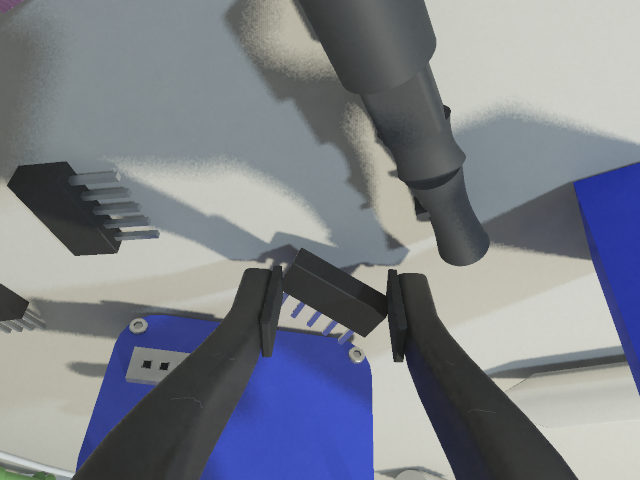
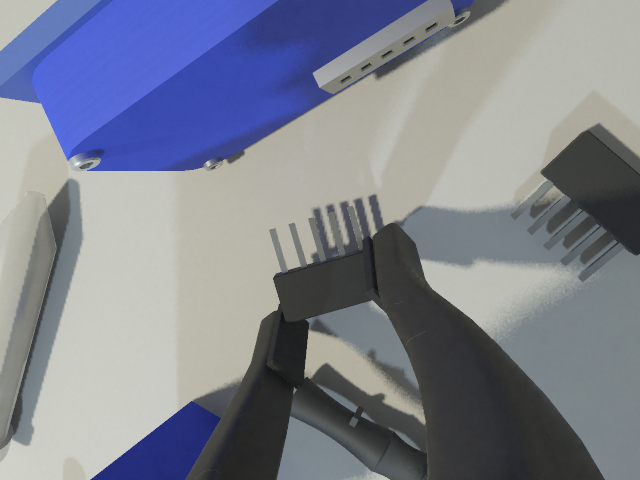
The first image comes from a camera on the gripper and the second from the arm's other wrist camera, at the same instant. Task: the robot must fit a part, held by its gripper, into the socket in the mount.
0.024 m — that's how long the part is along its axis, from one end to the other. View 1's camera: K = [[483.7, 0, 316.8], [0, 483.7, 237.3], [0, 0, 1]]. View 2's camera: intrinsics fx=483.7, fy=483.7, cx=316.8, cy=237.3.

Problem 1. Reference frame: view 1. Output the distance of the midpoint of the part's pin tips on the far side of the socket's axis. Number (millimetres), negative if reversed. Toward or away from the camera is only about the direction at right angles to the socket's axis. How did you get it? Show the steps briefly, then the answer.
View 1: leading end at (309, 324), socket at (181, 368)
View 2: leading end at (311, 217), socket at (387, 54)
Let g be the gap along the axis, d the offset away from view 1's camera, and s the offset to the right in view 1
s ≈ 34.1 mm
In view 1 it looks 7.1 mm out along the axis: 0.36 g + 0.89 d - 0.28 s = 7.1
In view 2 it looks 25.1 mm out along the axis: 0.96 g + 0.28 d + 0.01 s = 25.1
Solving: g = 23.1 mm, d = 9.4 mm
=> +9.4
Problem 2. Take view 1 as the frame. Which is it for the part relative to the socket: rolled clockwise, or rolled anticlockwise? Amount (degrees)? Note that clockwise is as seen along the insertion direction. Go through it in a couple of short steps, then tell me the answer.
Across its leading end, its midline runs from (275, 305) to (342, 343)
Matched to the socket, that would run from (272, 315) to (344, 332)
So it's rolled about 19° clockwise
=> 19° clockwise
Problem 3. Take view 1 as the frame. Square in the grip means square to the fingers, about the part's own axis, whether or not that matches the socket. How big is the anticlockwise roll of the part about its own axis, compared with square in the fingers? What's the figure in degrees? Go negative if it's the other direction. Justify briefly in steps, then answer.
Across its leading end, its midline runs from (275, 305) to (342, 343)
Square in the fingers, that would run from (272, 315) to (344, 332)
So it's rolled about 18° clockwise
=> -18
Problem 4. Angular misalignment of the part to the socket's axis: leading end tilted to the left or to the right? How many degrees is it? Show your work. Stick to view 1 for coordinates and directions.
Leading end at (309, 324)
20 mm back along its center line: (337, 289)
If it were straight, that would be at (323, 288)
The difference has a component of 14.3 px to the right
At about 3.93 px/mm, that's 14.3 / 3.93 = 3.6 mm
Its rear end leans asin(3.6 / 20) = 10° that way, so its leading end points to the left
=> 10° left
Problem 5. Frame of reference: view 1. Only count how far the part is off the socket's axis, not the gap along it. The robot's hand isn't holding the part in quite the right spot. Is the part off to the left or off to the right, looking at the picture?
It's off to the right.
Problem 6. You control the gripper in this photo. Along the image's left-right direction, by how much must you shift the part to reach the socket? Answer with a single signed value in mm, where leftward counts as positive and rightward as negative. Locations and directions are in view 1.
+34.1 mm
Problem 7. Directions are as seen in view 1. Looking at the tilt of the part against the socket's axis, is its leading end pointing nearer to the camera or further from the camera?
nearer
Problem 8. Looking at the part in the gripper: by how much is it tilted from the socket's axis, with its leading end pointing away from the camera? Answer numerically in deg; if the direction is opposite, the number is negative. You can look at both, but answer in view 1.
-3
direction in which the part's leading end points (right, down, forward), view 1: [-0.37, 0.57, 0.73]
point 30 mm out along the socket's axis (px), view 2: (449, 182)
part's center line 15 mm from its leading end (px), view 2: (327, 274)
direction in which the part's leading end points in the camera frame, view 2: [-0.28, -0.96, -0.08]
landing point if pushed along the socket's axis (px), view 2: (272, 135)
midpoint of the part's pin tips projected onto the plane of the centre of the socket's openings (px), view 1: (296, 355)
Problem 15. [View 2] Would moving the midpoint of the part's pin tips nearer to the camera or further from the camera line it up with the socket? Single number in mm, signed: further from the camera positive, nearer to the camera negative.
-16.0
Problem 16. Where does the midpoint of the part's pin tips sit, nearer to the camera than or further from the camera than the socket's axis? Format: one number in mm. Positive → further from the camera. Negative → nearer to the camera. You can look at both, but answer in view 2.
+16.0
